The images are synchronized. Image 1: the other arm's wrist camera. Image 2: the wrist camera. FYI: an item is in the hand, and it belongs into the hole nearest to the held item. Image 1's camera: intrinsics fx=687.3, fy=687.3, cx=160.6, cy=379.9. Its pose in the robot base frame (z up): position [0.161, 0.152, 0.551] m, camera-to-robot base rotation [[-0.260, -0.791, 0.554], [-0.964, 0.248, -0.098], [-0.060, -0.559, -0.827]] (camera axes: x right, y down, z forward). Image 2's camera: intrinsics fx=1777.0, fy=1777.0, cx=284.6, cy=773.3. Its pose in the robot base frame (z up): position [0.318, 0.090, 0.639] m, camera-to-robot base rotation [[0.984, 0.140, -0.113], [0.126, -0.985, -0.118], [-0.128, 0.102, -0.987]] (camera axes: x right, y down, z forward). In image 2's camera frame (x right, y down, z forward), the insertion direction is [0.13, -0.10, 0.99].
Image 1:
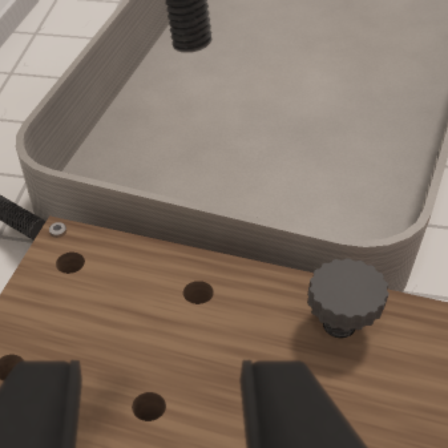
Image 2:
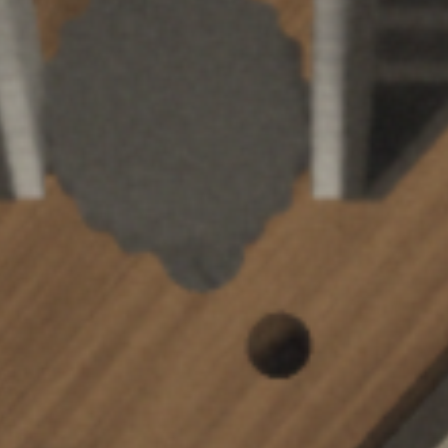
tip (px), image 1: [192, 43]
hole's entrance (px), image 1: [198, 292]
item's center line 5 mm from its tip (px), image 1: [188, 17]
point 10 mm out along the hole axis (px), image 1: [197, 267]
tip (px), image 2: [201, 250]
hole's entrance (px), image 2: [279, 345]
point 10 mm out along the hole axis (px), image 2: [268, 334]
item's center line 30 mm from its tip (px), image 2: [182, 143]
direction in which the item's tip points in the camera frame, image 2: [0.00, -0.03, 1.00]
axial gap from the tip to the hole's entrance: 70.4 mm
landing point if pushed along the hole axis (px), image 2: [296, 352]
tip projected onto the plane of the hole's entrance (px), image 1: [197, 285]

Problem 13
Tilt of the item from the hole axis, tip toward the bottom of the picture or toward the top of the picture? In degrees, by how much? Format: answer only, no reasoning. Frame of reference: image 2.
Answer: down, 4.1°

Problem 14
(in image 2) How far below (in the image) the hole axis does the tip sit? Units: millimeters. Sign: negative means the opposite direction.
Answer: 0.9

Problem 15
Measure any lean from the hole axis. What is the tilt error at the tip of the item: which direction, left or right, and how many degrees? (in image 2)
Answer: Left, 7.3°

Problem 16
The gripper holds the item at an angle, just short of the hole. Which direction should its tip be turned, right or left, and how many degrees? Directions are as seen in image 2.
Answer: Right, 7.3 degrees
